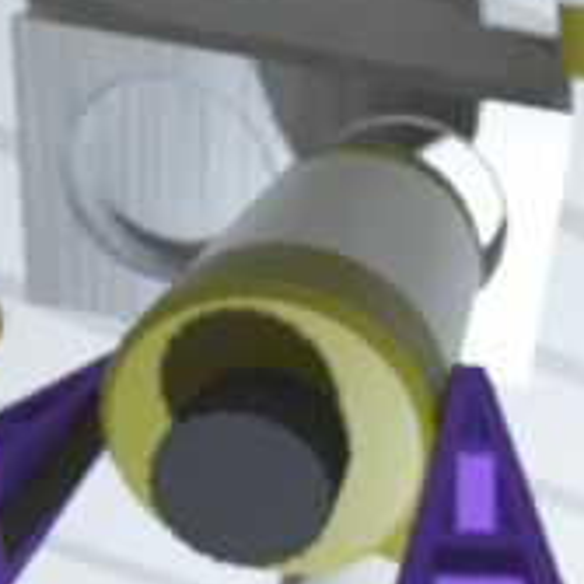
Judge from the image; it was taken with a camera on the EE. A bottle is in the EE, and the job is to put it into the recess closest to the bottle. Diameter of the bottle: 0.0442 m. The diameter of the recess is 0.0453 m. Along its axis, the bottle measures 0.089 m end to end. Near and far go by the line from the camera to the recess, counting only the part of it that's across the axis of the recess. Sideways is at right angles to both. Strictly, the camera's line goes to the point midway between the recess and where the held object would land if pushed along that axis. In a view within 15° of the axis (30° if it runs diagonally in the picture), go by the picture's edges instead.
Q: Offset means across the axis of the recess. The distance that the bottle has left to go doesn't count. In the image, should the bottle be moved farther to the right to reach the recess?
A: Yes
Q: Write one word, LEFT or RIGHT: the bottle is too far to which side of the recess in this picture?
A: LEFT
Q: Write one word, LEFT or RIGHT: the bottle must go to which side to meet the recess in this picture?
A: RIGHT
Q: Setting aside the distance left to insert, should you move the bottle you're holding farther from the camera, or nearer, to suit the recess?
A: Farther
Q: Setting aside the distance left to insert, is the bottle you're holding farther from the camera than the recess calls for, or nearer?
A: Nearer
